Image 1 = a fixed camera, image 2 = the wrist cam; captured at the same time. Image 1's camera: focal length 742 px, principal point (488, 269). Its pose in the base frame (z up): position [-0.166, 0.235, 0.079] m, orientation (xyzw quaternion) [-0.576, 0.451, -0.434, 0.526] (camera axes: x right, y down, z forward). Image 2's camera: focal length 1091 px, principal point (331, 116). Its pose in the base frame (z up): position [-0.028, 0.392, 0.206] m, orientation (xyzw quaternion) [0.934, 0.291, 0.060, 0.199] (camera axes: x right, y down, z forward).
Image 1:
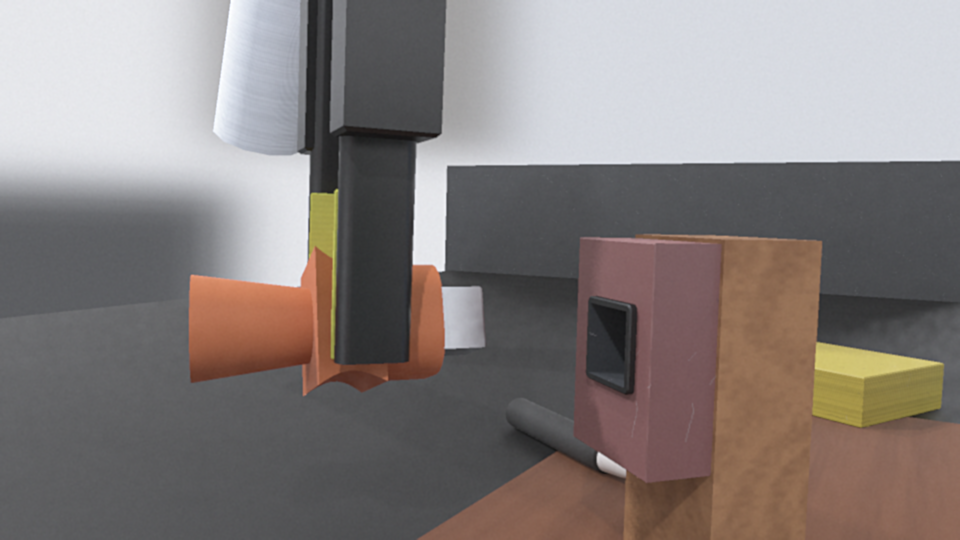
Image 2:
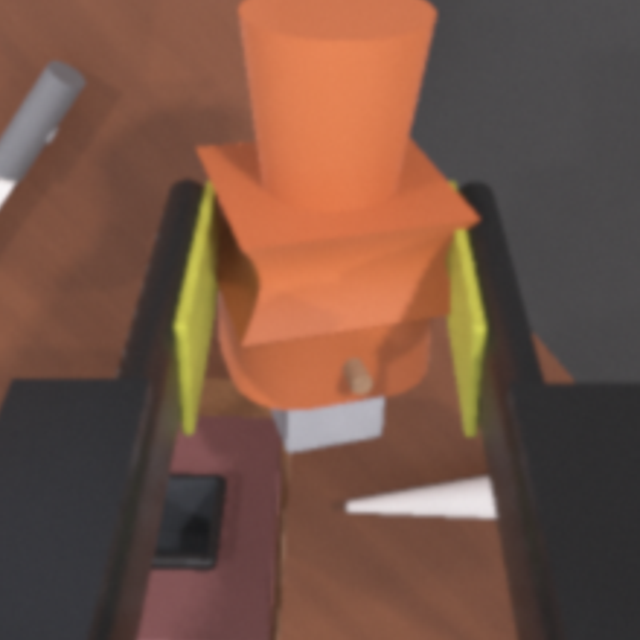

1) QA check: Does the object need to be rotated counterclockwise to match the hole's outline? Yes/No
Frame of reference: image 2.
No
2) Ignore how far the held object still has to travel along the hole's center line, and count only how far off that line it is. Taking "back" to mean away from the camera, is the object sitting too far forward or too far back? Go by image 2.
too far forward
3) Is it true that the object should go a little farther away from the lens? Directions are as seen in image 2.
Yes
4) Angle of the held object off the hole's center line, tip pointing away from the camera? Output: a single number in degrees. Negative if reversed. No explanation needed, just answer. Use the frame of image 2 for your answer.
0
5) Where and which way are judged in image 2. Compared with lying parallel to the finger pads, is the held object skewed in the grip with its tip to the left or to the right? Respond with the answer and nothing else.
left
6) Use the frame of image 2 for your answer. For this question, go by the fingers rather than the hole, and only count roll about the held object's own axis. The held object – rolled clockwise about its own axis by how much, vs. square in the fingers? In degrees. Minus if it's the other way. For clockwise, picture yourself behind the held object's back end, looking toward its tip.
-18
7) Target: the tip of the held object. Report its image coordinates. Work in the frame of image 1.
(475, 321)
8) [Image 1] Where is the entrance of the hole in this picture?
(606, 343)
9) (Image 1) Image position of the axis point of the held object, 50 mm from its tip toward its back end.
(298, 326)
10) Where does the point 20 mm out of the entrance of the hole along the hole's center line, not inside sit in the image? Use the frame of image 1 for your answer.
(537, 345)
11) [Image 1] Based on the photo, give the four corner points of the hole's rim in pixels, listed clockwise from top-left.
(590, 302), (626, 311), (623, 387), (588, 372)
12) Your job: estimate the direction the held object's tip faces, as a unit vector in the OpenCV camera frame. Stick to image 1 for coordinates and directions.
[0.94, 0.00, 0.34]
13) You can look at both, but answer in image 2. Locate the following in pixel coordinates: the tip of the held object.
(320, 414)
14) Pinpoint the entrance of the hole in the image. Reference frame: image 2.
(161, 513)
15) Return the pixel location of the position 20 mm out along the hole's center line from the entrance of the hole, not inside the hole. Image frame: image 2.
(158, 431)
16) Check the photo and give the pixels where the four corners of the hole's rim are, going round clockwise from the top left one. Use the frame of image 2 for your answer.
(119, 476), (217, 479), (207, 554), (100, 551)
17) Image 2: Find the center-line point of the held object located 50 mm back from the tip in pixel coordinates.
(331, 166)
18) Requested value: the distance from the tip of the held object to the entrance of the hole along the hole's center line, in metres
0.0269 m
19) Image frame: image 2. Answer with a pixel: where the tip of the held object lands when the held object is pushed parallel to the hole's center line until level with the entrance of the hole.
(315, 527)
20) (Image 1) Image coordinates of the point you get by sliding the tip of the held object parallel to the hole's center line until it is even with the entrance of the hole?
(559, 319)
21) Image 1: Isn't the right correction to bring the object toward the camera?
Yes
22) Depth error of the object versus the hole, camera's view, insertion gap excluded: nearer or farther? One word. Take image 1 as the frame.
farther
